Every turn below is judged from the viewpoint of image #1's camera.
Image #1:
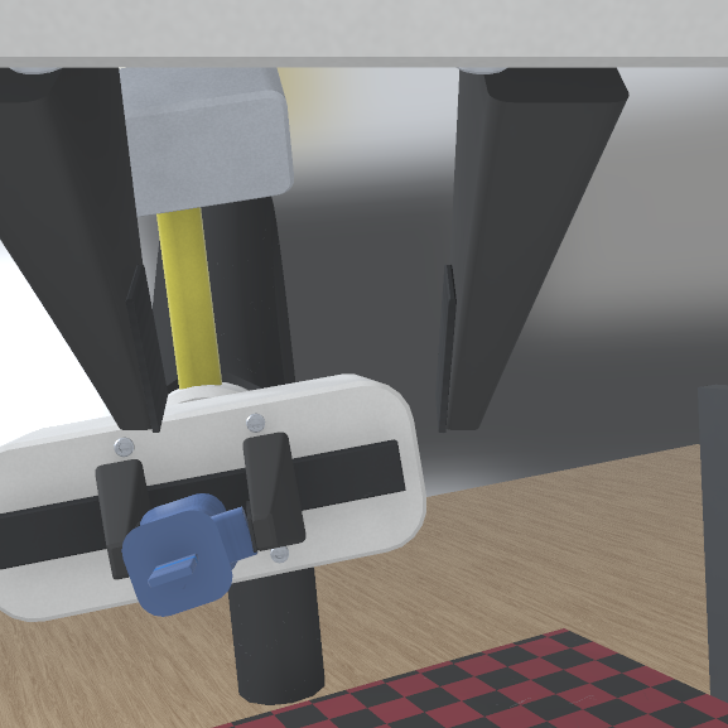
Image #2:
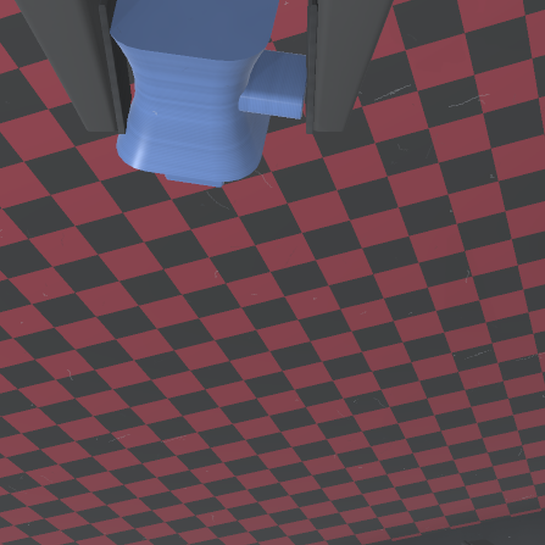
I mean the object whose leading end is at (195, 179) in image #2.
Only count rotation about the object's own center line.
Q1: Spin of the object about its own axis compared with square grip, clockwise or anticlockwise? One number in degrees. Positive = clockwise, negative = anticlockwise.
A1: -8
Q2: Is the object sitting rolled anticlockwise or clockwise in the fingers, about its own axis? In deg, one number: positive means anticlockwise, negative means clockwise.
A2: 8
